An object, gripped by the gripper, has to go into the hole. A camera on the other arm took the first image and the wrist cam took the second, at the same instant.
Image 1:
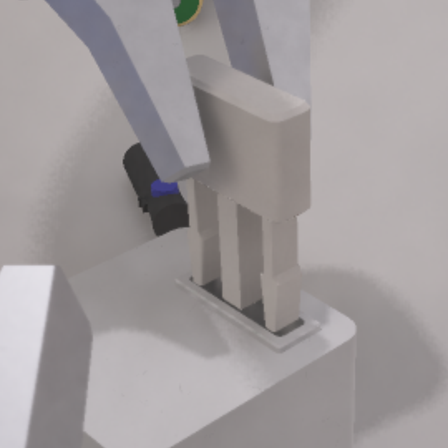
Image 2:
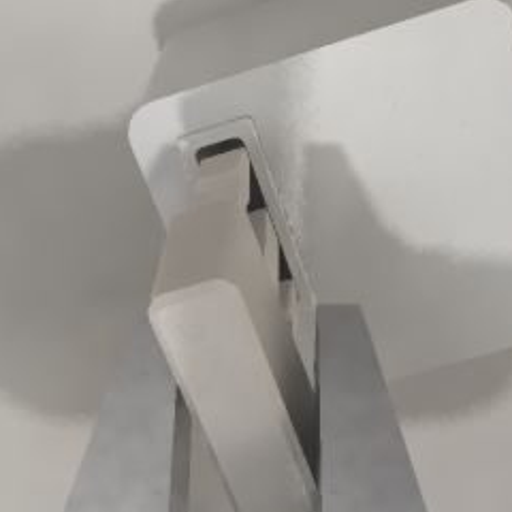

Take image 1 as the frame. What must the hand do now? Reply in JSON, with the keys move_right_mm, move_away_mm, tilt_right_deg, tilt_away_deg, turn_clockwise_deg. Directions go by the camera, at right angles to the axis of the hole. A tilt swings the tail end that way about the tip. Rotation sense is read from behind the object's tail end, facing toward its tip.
{"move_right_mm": 0.1, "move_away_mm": 0.1, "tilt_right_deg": 0, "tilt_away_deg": 0, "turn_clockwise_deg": 0}
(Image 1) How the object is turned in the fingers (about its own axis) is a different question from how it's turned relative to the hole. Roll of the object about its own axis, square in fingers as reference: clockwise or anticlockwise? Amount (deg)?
anticlockwise, 18°
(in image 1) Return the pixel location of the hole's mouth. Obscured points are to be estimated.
[245, 299]
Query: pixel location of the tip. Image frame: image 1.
[245, 299]
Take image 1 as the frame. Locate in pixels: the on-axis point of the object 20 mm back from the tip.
[241, 216]
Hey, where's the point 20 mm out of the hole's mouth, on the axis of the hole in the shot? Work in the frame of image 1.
[243, 217]
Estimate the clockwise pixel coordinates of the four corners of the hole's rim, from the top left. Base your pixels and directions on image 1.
[186, 278], [214, 264], [307, 322], [279, 338]
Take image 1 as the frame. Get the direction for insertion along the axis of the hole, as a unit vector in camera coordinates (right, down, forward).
[-0.03, 0.86, 0.52]
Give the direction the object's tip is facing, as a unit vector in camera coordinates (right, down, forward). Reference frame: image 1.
[-0.02, 0.86, 0.51]
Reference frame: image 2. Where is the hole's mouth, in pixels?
[249, 228]
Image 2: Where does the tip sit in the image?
[250, 229]
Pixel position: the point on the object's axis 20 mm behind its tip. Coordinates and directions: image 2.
[246, 291]
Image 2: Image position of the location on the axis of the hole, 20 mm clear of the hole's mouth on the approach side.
[244, 289]
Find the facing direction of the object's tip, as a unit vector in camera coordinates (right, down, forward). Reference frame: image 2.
[-0.01, -0.44, 0.90]
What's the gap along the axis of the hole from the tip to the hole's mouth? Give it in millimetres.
0 mm
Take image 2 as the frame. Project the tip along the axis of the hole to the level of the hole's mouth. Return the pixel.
[250, 228]
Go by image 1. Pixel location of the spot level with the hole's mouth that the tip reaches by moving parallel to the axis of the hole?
[245, 300]
